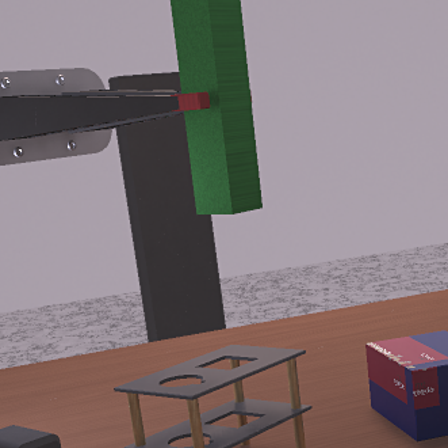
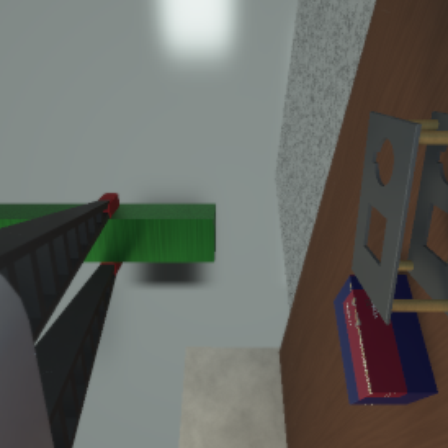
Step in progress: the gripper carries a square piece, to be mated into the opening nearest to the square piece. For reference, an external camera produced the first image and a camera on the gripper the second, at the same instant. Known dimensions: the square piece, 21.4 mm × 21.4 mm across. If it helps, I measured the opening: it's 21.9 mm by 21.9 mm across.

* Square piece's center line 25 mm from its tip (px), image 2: (162, 231)
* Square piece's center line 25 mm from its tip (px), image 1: (223, 155)
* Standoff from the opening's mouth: 71.7 mm
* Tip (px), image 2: (215, 232)
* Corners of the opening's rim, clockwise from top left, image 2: (368, 202), (386, 219), (380, 266), (363, 245)
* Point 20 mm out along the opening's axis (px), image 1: (222, 321)

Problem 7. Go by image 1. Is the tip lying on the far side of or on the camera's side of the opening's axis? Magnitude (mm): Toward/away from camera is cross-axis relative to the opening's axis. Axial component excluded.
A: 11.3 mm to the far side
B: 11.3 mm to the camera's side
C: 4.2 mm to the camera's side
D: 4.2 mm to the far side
C

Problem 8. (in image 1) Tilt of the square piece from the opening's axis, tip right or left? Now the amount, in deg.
1 degree left
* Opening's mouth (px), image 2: (374, 233)
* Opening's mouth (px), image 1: (227, 362)
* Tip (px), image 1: (230, 211)
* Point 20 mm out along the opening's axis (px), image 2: (329, 233)
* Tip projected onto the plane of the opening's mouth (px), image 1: (249, 362)
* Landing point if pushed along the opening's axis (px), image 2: (365, 232)
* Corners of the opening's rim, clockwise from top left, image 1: (195, 366), (225, 355), (259, 358), (230, 370)
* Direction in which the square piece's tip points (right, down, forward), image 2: [1.00, 0.00, -0.02]

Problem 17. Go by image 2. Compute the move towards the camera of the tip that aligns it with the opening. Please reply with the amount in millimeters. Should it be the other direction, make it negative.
11.0

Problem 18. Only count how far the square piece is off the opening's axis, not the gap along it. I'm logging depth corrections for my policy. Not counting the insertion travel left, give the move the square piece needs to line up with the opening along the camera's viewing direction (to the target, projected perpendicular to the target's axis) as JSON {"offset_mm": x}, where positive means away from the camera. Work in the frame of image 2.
{"offset_mm": -11.0}
